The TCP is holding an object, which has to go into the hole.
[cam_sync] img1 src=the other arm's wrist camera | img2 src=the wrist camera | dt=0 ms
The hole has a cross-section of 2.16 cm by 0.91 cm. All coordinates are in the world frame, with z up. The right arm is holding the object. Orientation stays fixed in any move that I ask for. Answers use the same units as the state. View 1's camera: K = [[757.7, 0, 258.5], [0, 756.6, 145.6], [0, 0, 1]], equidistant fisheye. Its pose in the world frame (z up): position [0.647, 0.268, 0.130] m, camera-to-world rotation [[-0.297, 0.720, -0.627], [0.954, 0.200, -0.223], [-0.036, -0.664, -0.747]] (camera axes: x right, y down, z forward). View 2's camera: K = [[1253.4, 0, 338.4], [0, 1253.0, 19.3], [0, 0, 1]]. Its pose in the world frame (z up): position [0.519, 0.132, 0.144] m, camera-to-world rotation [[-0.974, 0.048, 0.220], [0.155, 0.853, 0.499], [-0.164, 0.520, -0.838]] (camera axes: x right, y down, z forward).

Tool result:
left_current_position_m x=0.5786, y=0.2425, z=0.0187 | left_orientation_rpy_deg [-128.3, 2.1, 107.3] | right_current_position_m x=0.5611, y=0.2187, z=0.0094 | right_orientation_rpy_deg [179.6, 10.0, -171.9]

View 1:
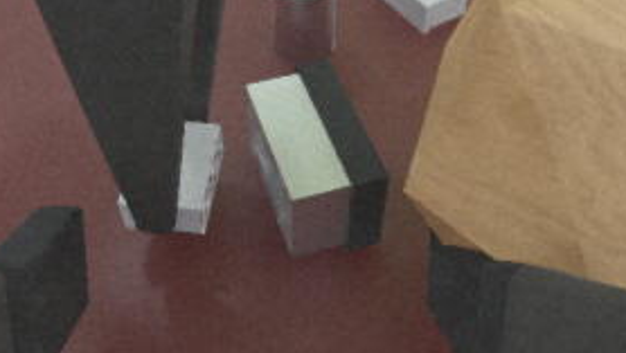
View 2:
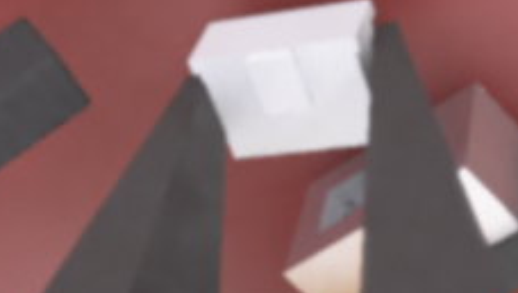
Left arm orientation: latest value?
[-128.3, 2.1, 107.3]
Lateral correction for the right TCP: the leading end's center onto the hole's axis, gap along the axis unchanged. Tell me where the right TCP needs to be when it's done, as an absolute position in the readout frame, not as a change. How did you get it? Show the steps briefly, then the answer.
Now at x=0.5611, y=0.2187, z=0.0094
Move by x=-0.0004, y=-0.0003, z=-0.0023
x: 0.5611 - 0.0004 = 0.5607
y: 0.2187 - 0.0003 = 0.2184
z: 0.0094 - 0.0023 = 0.0071
Final answer: x=0.5607, y=0.2184, z=0.0071
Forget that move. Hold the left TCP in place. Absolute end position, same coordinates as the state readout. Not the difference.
x=0.5786, y=0.2425, z=0.0187
